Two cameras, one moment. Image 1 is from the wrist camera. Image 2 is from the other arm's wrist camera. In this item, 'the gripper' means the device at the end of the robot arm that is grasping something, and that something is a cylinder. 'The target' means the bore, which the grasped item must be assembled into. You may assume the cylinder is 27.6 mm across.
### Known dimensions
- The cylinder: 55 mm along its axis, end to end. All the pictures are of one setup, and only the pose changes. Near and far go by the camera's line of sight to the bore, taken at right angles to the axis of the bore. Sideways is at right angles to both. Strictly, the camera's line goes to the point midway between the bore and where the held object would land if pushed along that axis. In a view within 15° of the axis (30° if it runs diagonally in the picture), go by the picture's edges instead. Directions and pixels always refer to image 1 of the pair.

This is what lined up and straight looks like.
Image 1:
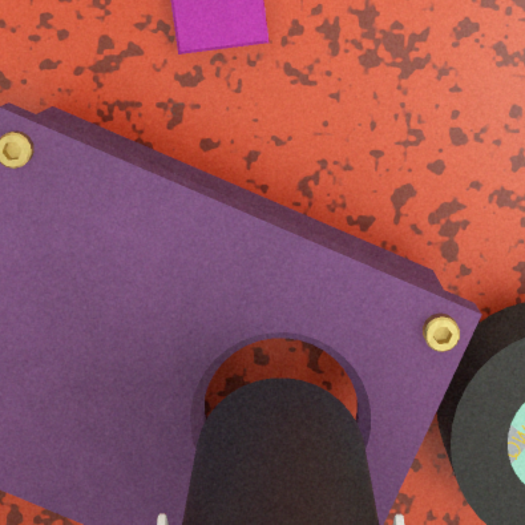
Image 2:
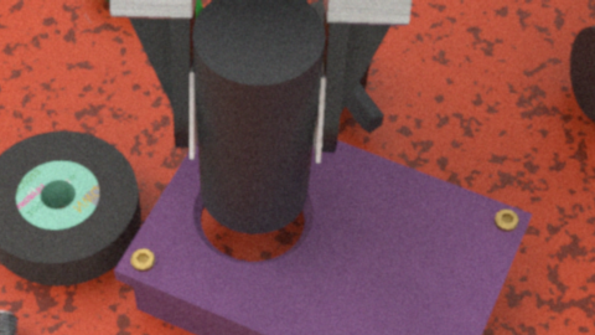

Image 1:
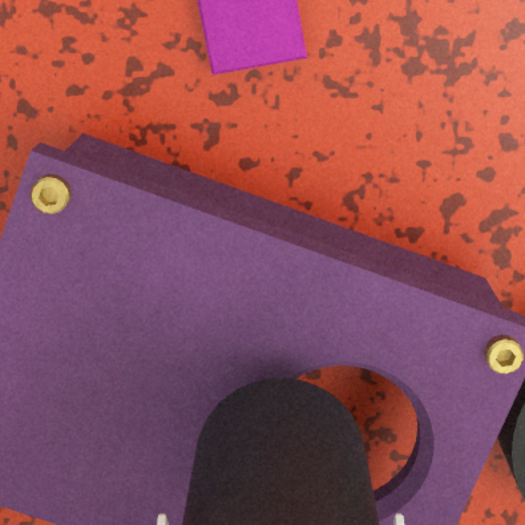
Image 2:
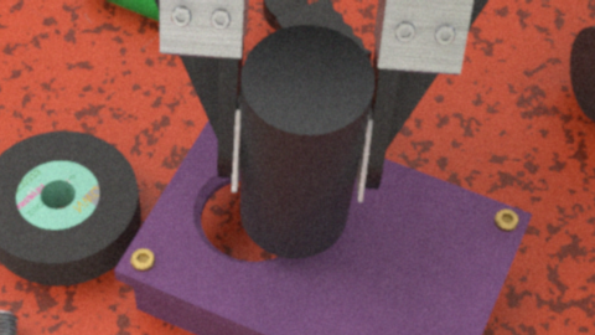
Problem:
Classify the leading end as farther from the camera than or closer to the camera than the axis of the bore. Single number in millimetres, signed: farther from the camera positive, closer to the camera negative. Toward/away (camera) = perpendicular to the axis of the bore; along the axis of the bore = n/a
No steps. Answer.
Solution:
-4.6
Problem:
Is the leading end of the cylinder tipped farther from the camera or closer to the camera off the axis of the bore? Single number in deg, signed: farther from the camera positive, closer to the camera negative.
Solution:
5

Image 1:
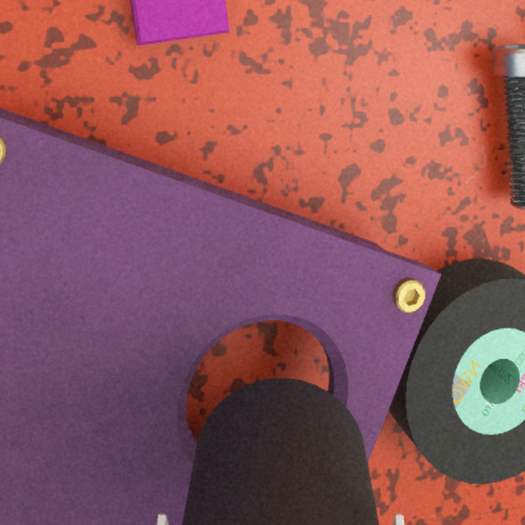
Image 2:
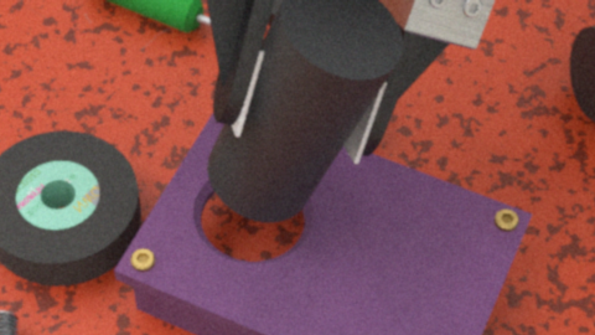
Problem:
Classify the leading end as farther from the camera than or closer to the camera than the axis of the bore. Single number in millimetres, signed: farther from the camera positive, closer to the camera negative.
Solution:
1.6

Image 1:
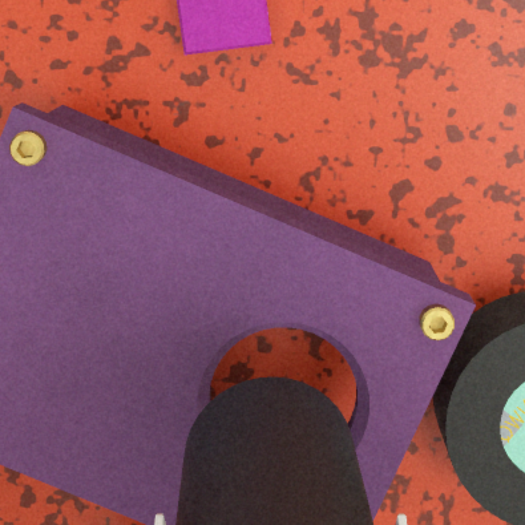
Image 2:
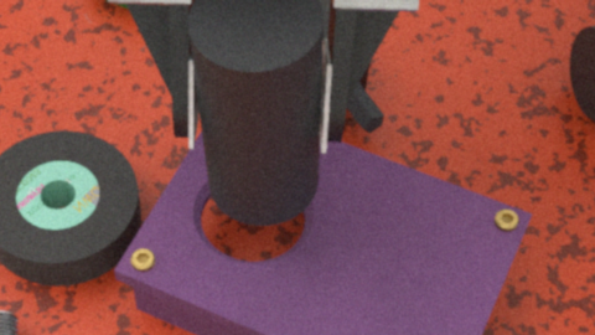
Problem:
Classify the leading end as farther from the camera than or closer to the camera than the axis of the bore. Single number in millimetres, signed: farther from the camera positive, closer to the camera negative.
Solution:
-1.3
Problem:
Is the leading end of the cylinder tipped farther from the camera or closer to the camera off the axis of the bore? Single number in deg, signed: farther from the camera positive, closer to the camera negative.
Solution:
0

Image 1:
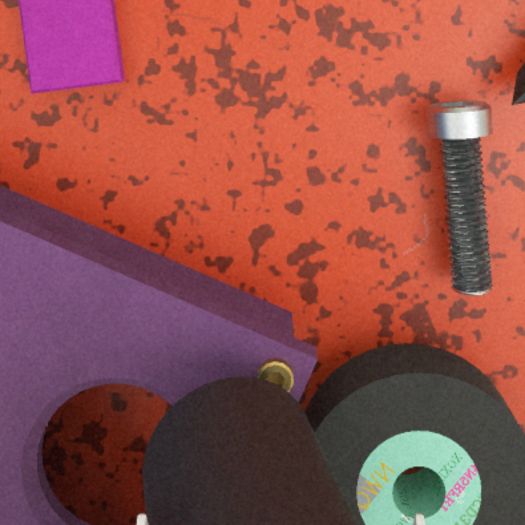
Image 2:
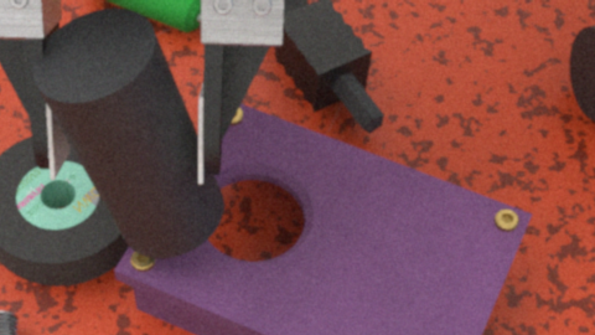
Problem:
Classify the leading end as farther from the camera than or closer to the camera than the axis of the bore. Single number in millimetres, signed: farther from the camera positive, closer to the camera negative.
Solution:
-12.0
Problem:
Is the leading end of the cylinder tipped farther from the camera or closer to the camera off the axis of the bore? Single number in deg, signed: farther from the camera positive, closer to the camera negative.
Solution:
-1
